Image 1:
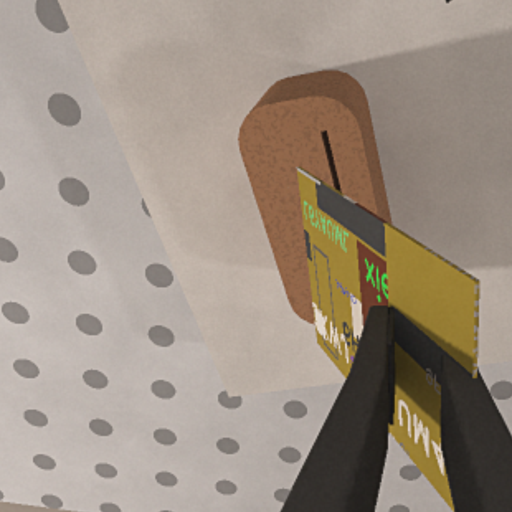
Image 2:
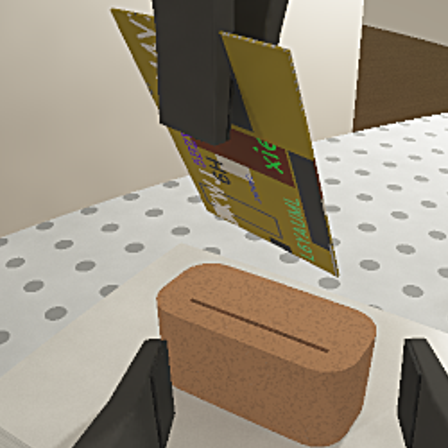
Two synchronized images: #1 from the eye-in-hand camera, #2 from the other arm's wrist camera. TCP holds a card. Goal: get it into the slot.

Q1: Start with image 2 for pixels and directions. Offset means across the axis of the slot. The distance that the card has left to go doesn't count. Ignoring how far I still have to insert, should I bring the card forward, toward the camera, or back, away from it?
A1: I should bring it forward.
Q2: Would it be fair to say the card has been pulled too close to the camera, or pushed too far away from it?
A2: pushed
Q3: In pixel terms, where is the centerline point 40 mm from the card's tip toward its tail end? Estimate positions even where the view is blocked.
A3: (239, 159)
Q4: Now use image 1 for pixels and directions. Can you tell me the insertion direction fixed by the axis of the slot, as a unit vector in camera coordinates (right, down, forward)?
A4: [0.02, -0.56, 0.83]
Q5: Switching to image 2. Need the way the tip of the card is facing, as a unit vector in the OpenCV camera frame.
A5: [0.20, 0.40, 0.90]
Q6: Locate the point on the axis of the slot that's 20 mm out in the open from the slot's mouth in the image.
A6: (256, 274)
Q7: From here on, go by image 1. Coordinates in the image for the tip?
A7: (308, 260)
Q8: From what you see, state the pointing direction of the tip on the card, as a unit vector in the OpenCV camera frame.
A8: [-0.45, -0.41, 0.79]
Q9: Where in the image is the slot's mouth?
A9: (344, 215)
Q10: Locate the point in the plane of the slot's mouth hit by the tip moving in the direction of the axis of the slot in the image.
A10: (321, 219)
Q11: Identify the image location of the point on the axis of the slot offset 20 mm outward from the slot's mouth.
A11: (338, 242)
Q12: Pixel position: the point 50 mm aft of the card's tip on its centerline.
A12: (385, 334)
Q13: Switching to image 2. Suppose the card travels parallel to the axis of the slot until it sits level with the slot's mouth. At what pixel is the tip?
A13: (267, 312)
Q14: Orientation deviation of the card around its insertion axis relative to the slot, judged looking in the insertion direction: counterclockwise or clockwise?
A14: clockwise
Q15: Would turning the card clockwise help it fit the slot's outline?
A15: No.
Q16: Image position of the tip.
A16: (269, 241)
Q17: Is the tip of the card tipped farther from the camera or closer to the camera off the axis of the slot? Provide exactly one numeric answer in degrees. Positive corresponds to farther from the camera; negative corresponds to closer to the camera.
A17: 26
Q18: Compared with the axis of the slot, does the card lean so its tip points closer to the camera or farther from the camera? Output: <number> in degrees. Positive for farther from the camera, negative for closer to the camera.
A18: 26
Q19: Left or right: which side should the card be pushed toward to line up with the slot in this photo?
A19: left
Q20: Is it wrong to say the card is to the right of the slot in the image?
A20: No
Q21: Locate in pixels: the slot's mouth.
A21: (255, 324)
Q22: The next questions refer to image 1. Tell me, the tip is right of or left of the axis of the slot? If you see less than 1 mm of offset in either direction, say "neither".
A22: Left
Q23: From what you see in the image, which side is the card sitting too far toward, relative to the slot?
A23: The left
